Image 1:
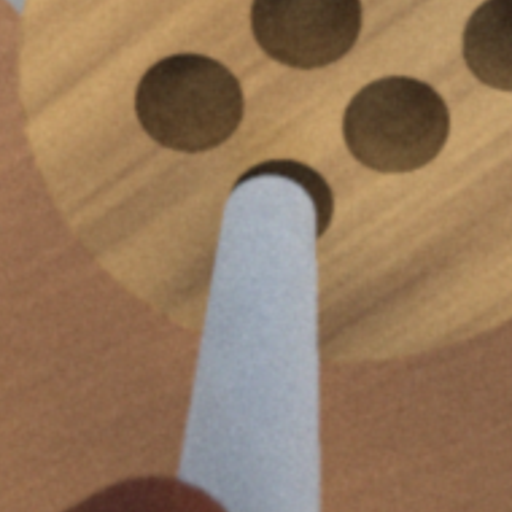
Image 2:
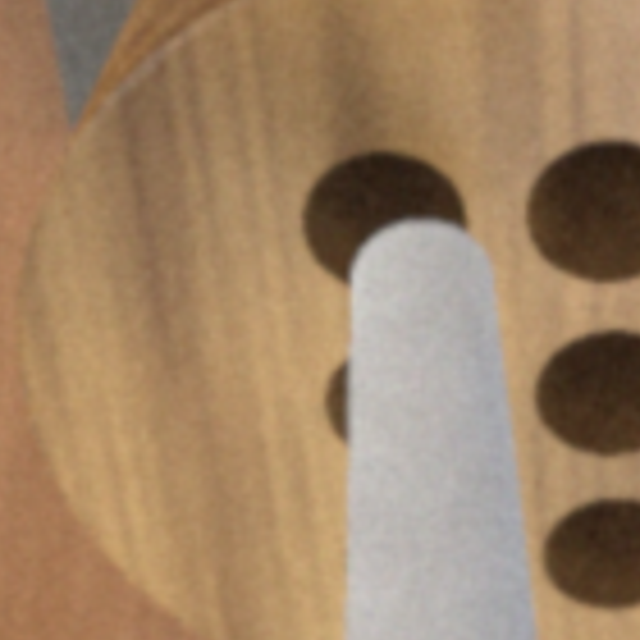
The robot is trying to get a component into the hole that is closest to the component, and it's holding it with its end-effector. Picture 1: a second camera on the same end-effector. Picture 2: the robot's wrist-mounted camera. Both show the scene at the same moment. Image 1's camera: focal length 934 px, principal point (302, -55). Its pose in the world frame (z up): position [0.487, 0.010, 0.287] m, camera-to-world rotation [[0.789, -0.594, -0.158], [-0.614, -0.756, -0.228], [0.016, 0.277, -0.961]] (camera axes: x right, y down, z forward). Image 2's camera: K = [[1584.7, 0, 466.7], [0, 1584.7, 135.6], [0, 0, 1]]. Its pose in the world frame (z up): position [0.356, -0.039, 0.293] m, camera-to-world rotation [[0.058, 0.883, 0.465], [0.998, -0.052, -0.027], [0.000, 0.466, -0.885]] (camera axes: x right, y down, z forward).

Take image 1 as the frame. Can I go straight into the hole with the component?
Not yet. Tilt the component's rear end 3° to the far side, pivoting on its tip. Shift the component 2 mm right and 4 mm to the far side. Then slide it straight in.
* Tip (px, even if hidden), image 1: (269, 214)
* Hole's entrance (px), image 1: (281, 206)
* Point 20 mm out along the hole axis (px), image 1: (280, 286)
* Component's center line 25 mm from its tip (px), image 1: (261, 320)
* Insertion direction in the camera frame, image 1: [-0.02, -0.28, 0.96]
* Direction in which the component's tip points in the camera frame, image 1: [0.01, -0.23, 0.97]
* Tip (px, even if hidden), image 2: (422, 275)
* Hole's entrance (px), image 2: (384, 224)
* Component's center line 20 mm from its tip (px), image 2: (429, 405)
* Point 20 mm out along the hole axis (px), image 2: (374, 340)
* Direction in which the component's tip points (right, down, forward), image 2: [-0.05, -0.47, 0.88]
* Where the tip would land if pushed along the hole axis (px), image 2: (424, 230)
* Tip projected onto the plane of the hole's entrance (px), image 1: (270, 185)
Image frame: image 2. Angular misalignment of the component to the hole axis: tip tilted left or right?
Left
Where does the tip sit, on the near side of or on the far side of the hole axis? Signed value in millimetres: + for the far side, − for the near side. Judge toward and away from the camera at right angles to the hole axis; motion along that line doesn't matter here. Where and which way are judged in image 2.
0
